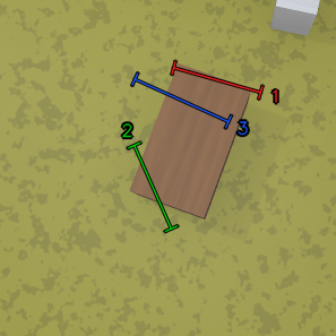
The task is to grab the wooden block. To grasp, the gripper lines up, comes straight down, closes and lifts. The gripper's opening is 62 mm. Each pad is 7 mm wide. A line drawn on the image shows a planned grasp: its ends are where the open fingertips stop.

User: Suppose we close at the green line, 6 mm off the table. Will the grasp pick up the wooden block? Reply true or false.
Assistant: false
